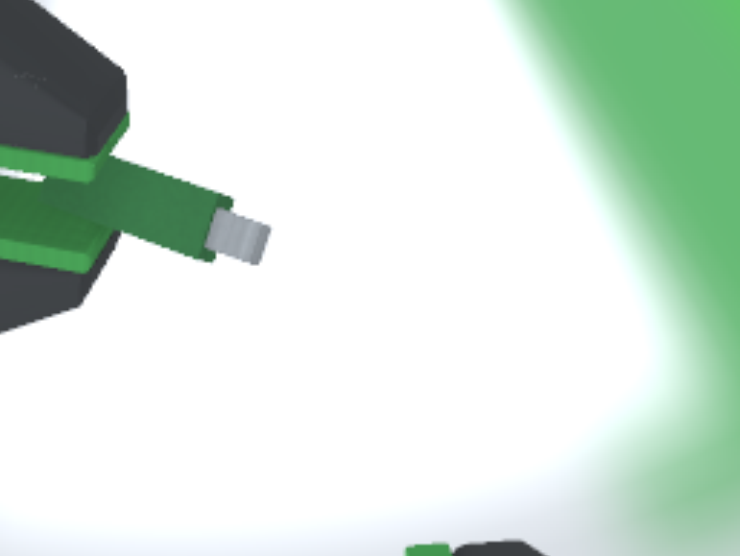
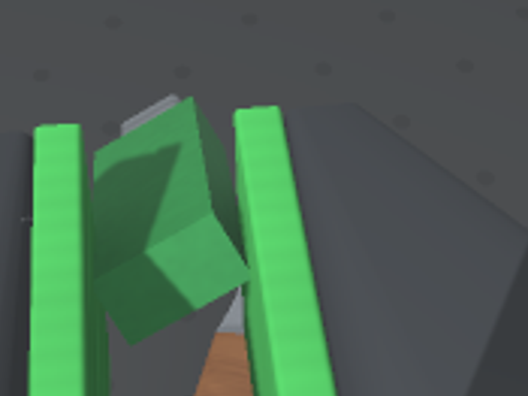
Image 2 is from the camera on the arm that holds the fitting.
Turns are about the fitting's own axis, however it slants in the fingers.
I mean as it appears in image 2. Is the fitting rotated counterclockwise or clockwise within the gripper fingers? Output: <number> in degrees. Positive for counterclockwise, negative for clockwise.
26
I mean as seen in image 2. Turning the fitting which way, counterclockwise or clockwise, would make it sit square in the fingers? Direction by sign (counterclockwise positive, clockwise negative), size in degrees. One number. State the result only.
-26
